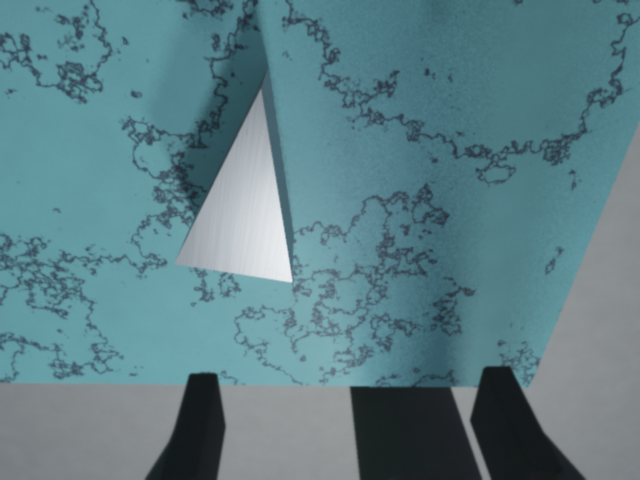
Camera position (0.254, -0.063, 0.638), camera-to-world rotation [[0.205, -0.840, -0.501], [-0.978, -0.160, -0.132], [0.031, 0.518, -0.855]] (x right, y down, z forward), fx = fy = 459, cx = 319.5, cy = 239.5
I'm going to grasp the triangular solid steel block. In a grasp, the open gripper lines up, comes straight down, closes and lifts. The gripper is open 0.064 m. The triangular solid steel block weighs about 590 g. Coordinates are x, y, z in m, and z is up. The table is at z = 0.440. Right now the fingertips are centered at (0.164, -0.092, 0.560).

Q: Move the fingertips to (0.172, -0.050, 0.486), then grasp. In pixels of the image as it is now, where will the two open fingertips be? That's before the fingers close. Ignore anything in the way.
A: (141, 209) and (315, 207)

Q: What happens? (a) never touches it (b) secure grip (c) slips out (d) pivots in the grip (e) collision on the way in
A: a

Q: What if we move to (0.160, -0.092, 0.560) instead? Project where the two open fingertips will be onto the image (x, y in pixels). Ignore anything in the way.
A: (220, 411) and (469, 405)

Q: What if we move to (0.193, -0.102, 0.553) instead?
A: (285, 298) and (554, 293)
